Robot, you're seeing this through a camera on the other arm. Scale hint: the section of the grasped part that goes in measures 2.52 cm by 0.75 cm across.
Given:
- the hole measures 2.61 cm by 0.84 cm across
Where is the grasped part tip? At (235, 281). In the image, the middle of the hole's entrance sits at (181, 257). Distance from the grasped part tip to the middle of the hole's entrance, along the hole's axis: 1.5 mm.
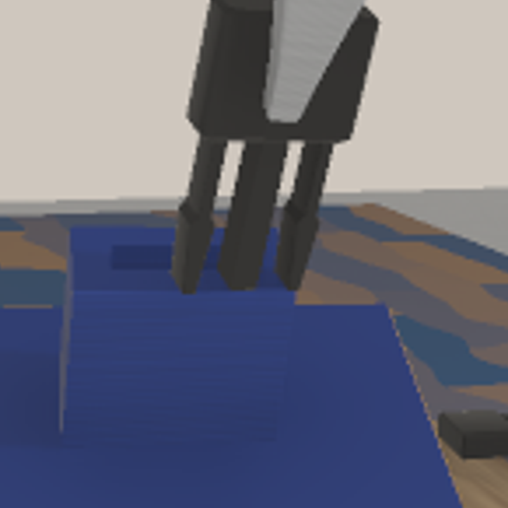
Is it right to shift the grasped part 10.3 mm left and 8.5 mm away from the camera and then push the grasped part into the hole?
Not yet. Swing the grasped part's tail end 5.1 degrees left and 3.8 degrees toward the camera, pivoting on its tip. Twist it 12.4 degrees clockwise, as seen from its tail end. Then make that move, and slide it straight in.

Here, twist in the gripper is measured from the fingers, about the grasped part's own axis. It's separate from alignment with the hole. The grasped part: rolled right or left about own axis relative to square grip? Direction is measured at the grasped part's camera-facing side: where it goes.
Right

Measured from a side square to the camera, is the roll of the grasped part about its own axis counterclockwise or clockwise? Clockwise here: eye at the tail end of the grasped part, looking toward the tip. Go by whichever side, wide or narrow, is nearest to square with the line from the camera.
Counterclockwise

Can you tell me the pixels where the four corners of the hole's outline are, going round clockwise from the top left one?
(108, 245), (248, 245), (254, 269), (110, 270)

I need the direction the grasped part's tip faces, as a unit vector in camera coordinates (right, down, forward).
[-0.23, 0.93, 0.28]
